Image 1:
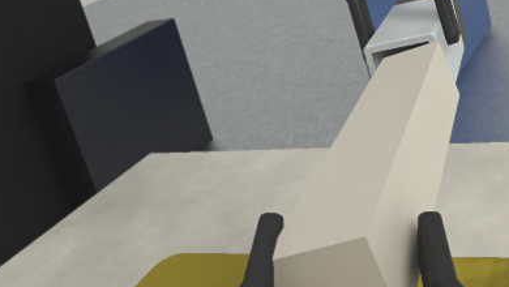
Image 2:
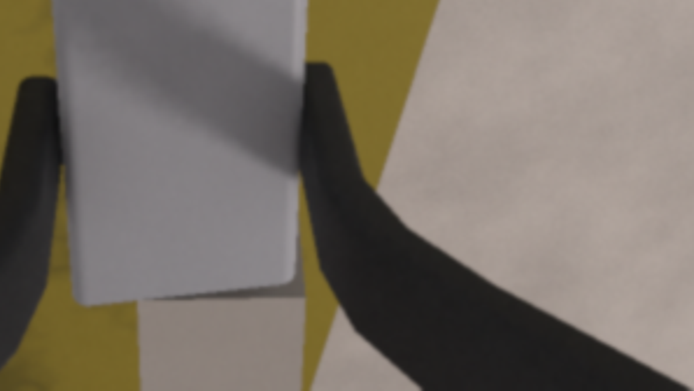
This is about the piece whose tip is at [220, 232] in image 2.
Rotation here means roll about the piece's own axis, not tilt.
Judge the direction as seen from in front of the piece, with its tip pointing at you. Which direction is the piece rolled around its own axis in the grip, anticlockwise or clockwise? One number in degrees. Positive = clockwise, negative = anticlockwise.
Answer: 22.5
